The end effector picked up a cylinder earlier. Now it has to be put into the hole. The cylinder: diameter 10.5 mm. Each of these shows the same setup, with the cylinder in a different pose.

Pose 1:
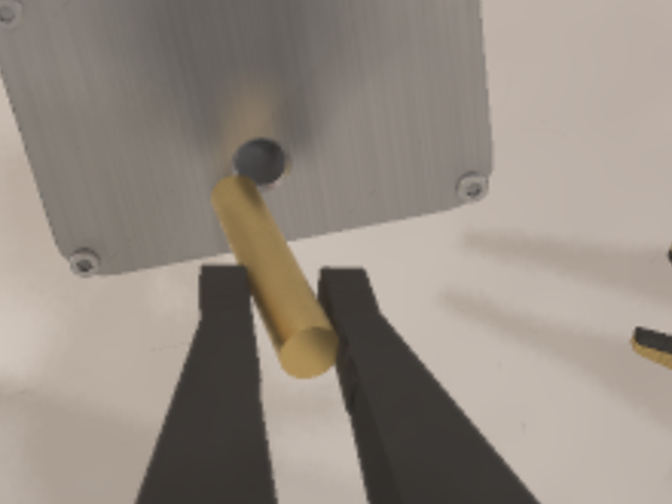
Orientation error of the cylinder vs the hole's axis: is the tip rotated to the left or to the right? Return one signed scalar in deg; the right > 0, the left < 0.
-9.6
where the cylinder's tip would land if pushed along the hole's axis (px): x=234, y=194

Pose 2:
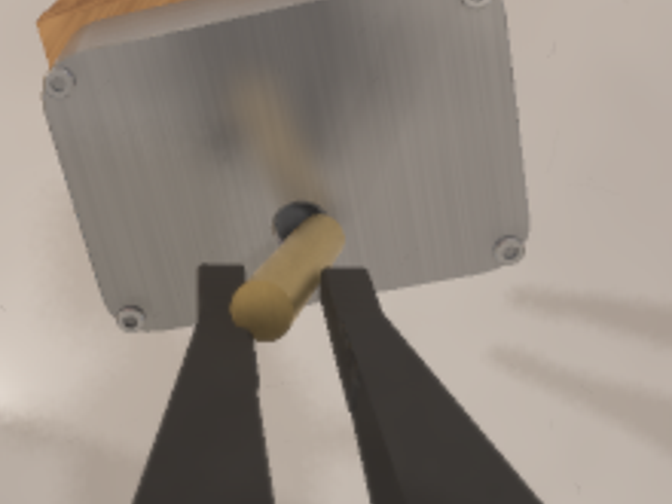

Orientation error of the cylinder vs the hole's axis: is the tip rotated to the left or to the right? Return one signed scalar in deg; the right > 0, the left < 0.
12.8
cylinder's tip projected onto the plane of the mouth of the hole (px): x=319, y=231

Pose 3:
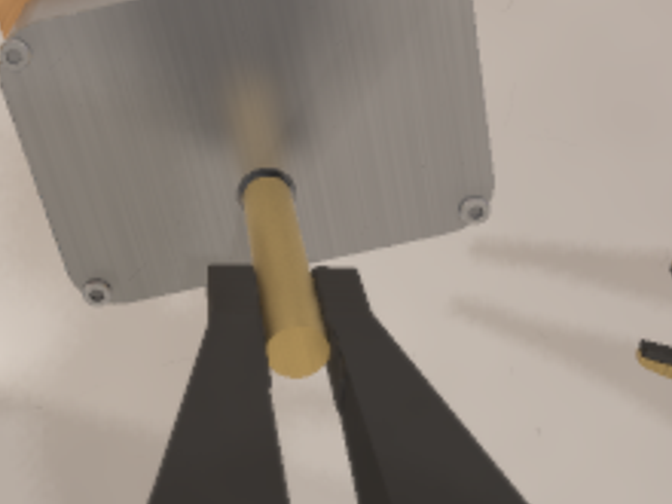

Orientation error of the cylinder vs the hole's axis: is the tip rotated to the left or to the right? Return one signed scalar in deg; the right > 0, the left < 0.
0.0
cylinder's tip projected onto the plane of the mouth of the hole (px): x=266, y=193

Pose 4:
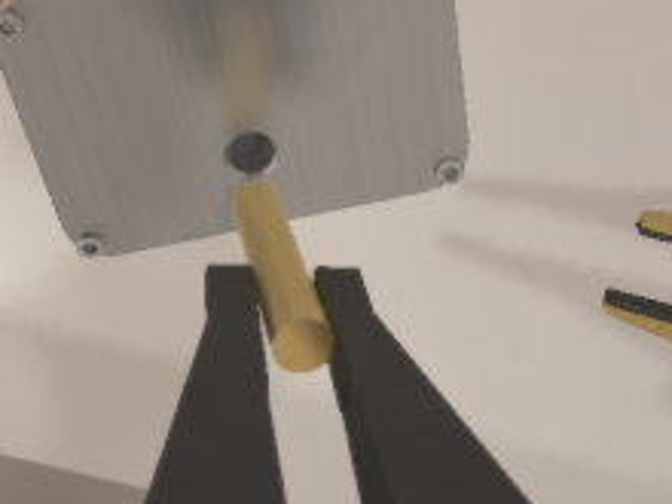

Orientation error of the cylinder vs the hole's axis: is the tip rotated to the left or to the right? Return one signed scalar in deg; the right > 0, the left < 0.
-5.0
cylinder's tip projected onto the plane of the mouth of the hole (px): x=250, y=169

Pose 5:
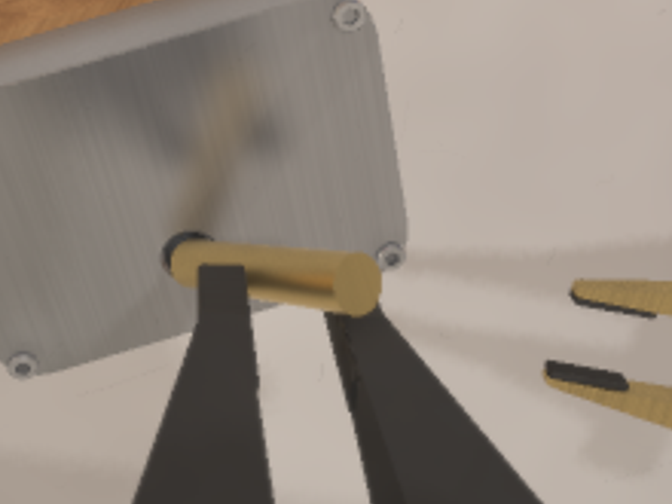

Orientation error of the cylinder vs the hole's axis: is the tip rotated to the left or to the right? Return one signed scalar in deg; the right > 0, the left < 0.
-28.3
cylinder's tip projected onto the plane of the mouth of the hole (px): x=189, y=255

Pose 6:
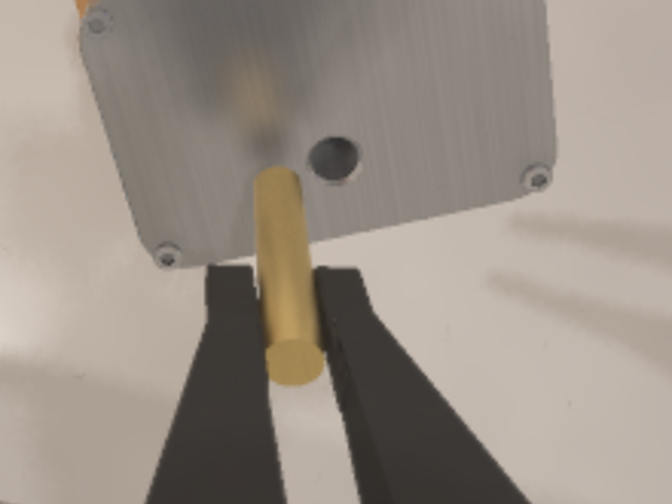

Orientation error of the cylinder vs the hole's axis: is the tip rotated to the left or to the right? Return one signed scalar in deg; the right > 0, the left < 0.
3.3
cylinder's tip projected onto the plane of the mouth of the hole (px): x=273, y=164

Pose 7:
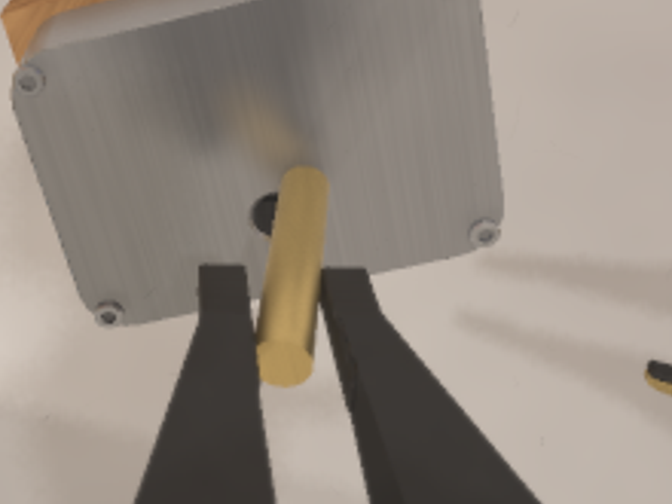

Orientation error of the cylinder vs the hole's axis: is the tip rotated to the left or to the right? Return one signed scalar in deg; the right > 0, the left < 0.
12.4
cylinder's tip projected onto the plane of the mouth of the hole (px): x=303, y=183

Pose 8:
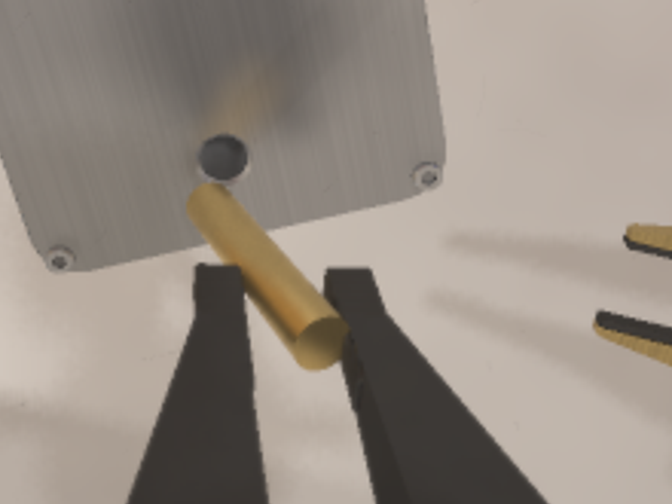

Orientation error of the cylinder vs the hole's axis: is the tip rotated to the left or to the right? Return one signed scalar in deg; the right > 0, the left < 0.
-18.3
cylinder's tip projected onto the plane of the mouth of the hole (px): x=207, y=183
